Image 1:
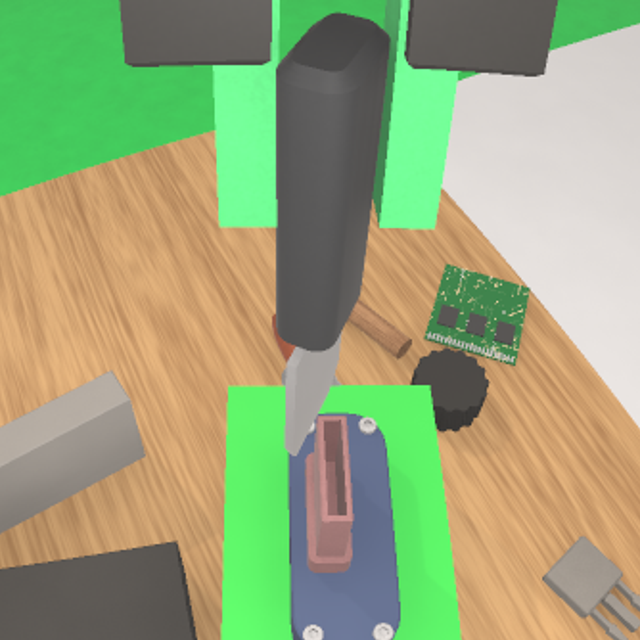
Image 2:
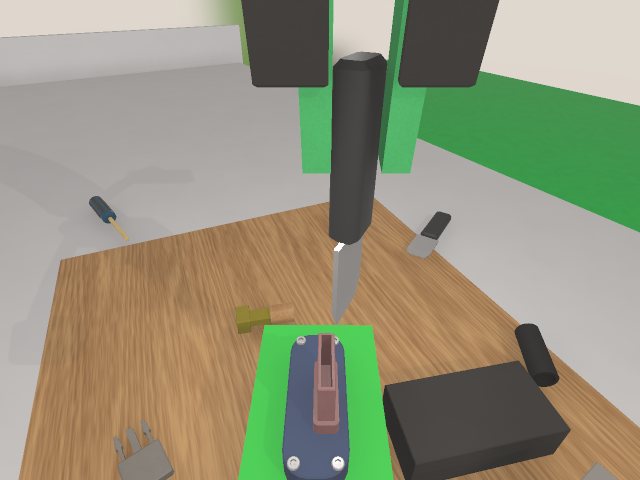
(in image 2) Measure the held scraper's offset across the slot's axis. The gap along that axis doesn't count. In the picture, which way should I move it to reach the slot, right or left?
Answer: left
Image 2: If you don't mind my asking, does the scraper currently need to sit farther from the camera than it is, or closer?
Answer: closer
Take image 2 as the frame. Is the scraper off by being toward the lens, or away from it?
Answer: Away from the lens, 4 mm.
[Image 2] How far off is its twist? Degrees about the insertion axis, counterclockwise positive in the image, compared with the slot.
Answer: -25
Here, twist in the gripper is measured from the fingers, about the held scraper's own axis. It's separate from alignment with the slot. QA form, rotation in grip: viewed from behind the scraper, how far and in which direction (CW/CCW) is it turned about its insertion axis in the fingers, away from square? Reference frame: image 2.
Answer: 25° CW
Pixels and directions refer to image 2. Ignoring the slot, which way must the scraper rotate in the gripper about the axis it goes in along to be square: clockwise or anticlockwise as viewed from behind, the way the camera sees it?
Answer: anticlockwise
